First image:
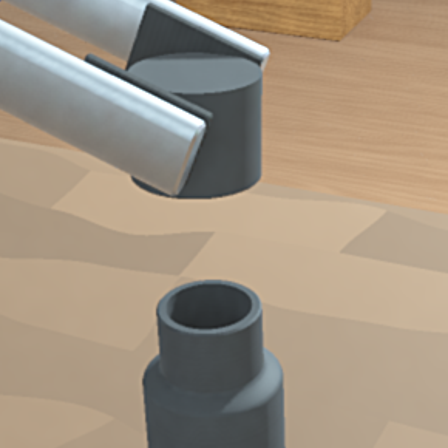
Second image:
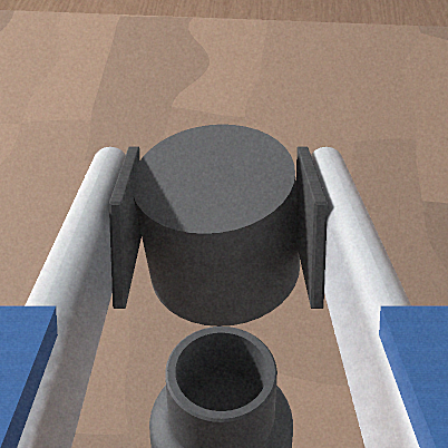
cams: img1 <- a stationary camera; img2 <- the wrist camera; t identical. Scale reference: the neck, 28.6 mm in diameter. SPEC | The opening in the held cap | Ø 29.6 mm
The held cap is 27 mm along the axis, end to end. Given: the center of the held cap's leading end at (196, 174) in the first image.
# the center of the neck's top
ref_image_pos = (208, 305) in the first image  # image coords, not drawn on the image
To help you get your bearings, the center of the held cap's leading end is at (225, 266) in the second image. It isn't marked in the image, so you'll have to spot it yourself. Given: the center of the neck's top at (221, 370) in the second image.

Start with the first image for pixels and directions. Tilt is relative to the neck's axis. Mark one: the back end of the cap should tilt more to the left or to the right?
left
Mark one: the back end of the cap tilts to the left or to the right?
right
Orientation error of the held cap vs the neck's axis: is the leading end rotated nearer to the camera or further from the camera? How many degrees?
5 degrees nearer
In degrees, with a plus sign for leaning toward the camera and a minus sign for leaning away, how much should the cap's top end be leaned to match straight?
+5°
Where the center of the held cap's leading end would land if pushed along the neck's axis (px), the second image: (224, 374)
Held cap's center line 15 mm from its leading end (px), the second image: (218, 218)
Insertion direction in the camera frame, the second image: [0.00, 0.80, 0.60]
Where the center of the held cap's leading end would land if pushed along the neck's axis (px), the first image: (203, 306)
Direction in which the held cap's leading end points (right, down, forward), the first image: [-0.01, 0.93, 0.38]
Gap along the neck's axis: 40 mm
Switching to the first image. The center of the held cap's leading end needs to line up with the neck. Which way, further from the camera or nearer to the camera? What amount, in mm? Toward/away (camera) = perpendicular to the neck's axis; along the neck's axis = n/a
0 mm
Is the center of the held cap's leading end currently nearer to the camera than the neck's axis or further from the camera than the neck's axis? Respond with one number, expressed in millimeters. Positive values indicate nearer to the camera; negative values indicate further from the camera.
0
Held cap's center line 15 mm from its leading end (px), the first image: (195, 119)
